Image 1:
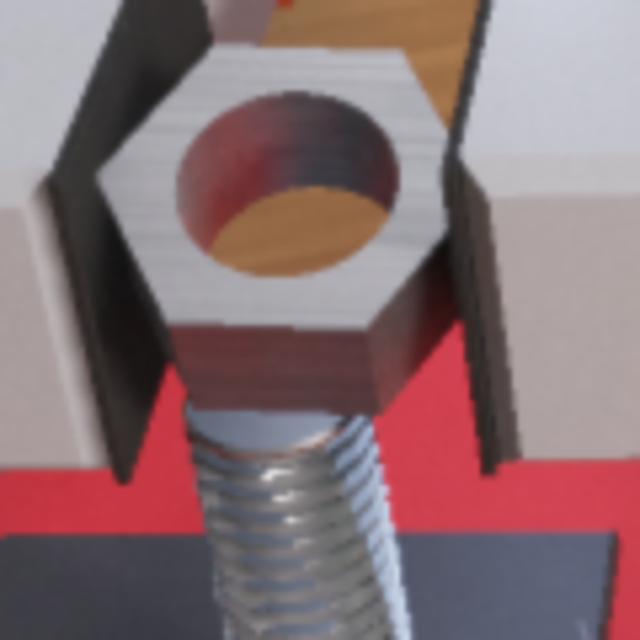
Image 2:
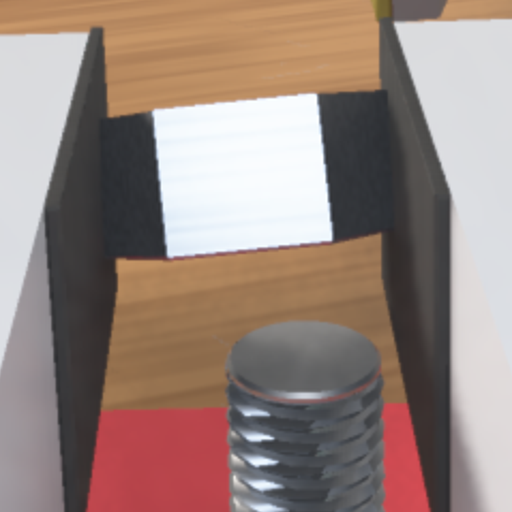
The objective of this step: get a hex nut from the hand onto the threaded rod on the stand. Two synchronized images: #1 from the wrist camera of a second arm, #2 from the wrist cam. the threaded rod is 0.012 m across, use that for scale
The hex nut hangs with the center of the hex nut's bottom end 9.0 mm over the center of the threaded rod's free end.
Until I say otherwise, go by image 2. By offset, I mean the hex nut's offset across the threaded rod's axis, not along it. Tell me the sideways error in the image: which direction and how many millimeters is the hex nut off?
Left, 3 mm

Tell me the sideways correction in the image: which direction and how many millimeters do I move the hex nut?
Right, 3 mm

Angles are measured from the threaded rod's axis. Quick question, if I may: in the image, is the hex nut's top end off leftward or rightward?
It is off 5° leftward.

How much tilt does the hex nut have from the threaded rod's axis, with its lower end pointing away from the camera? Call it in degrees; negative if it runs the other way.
-21
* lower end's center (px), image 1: (308, 276)
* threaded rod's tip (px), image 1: (273, 392)
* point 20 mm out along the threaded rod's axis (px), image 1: (224, 124)
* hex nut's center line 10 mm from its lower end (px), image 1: (288, 184)
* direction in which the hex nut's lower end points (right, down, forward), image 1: [0.00, 0.56, 0.83]
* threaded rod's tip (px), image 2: (303, 355)
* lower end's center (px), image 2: (252, 244)
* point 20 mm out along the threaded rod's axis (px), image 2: (297, 102)
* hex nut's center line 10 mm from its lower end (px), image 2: (238, 107)
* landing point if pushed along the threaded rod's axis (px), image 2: (256, 355)
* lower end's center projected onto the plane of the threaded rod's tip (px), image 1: (328, 393)

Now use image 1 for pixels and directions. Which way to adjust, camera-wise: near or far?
Far.

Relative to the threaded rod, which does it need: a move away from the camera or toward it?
away
